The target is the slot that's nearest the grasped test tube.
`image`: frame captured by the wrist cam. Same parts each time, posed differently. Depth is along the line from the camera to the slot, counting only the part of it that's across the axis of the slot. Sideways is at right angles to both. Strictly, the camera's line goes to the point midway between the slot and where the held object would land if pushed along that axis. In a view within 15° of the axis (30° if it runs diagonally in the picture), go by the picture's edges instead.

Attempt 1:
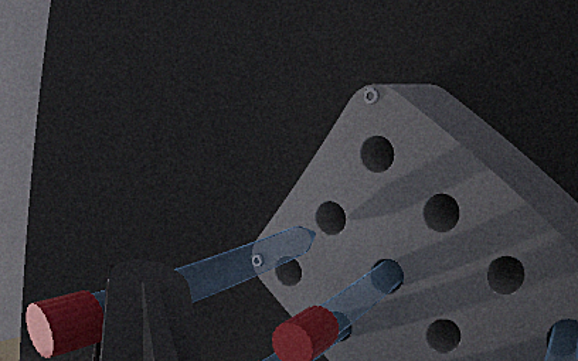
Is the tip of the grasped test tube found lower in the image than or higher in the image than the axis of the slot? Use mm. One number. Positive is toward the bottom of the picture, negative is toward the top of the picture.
2.3

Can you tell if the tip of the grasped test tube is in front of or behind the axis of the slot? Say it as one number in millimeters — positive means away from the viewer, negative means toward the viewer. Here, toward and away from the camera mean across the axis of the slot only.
4.3

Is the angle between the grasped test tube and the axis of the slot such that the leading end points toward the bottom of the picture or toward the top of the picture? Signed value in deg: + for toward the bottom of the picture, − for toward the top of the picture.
0
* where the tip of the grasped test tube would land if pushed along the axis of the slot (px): x=322, y=229

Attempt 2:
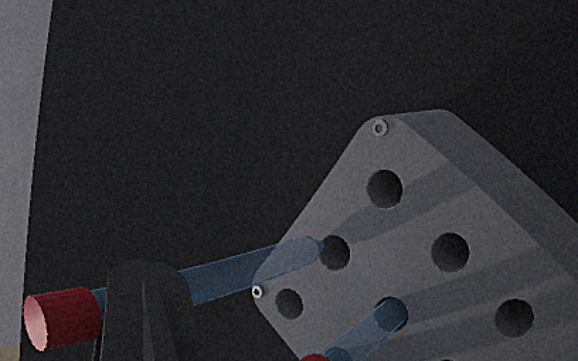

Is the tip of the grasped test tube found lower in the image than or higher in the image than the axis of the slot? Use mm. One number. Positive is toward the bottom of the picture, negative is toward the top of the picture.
-4.1

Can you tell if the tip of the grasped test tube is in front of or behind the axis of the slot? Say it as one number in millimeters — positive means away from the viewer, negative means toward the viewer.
3.0

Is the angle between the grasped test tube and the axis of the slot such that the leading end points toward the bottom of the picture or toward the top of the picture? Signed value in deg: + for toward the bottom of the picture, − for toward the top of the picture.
3
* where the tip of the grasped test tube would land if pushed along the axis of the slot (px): x=321, y=244

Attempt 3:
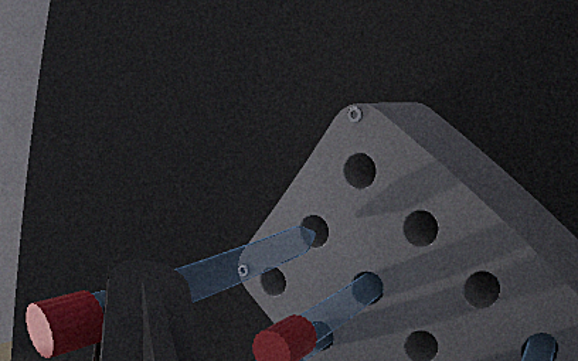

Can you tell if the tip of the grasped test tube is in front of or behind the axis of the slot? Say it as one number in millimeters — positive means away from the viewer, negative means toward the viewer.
-4.0

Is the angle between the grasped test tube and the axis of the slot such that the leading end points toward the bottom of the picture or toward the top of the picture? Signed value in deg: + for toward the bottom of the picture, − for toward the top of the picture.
-1
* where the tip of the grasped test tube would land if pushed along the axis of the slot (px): x=324, y=229
